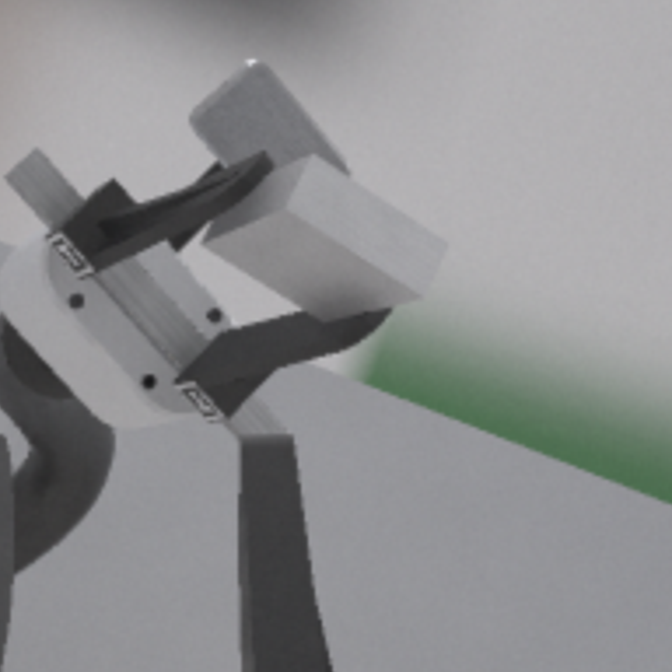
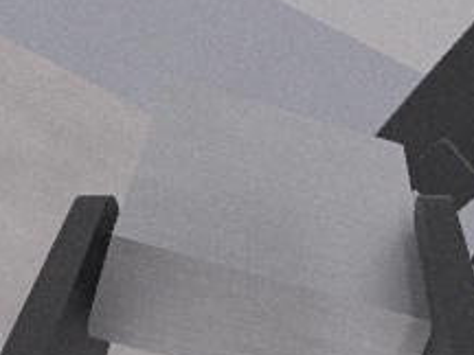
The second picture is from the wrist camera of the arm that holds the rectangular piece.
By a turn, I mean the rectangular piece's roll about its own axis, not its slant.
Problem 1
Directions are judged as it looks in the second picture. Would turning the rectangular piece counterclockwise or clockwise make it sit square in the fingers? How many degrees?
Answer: Counterclockwise, 18°
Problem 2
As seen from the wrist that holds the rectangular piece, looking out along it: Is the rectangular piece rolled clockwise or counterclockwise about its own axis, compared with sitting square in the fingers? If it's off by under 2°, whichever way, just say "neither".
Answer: Clockwise
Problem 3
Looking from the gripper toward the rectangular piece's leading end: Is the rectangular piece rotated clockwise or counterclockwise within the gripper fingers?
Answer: Clockwise
